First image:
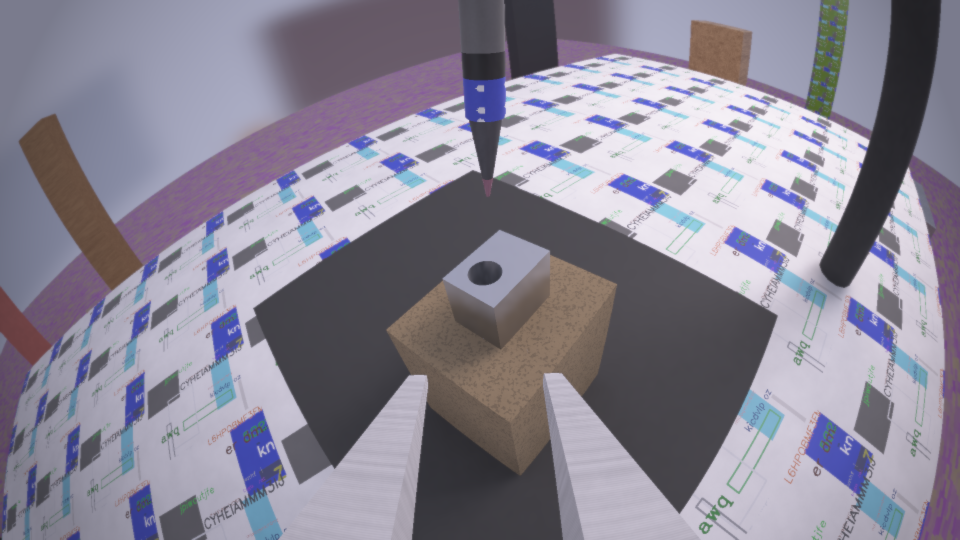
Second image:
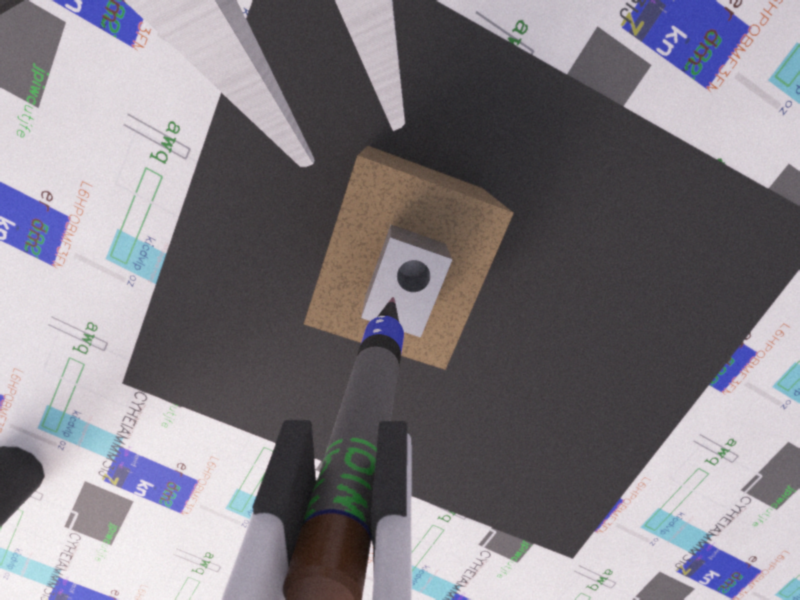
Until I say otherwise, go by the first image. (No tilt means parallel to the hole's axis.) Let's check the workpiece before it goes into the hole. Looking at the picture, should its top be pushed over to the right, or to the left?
Left
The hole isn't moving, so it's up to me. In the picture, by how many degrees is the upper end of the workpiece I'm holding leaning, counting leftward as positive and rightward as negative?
-6°
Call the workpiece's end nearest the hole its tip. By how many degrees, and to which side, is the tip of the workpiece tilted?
6° to the left
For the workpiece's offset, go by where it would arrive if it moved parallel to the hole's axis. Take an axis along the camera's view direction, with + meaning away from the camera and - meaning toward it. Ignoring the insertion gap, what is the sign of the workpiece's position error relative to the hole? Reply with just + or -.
-
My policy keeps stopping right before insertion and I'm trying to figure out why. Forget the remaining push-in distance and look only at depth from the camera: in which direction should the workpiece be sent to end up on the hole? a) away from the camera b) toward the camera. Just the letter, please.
a
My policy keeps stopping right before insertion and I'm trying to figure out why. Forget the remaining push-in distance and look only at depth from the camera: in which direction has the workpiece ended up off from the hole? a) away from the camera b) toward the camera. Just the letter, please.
b
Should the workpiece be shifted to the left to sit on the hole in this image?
Yes
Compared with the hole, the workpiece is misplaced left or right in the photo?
Right
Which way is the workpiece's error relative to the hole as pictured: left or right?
Right
